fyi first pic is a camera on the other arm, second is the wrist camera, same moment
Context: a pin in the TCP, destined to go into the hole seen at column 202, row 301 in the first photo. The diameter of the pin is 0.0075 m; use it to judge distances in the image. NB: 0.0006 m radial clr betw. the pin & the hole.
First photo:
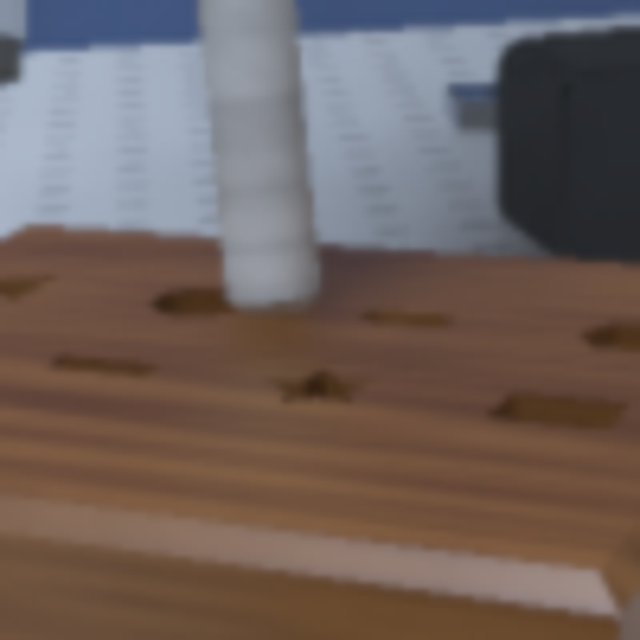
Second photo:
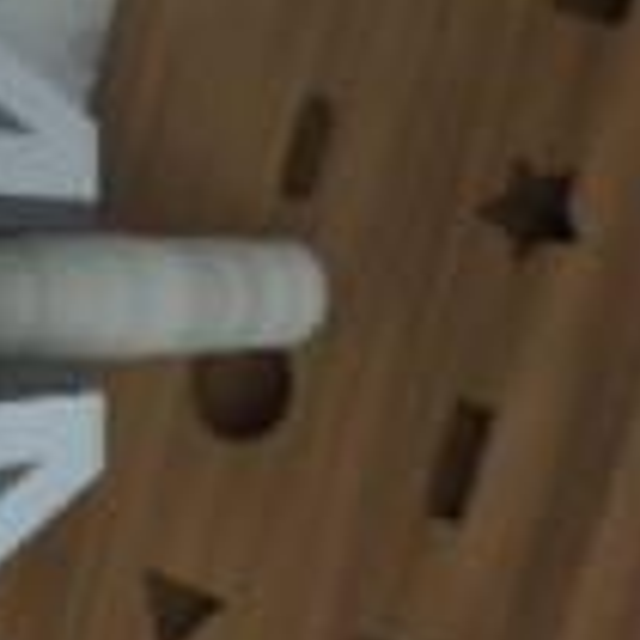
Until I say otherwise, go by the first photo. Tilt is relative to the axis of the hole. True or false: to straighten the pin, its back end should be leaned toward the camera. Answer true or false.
true
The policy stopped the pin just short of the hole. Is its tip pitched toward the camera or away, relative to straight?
Its tip is pitched toward the camera.
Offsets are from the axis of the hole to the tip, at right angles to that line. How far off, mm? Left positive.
-5.9 mm
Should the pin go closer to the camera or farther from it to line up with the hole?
Farther
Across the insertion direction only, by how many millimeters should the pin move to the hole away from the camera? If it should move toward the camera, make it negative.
+5.3 mm
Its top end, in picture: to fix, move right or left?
right
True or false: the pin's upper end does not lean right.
true
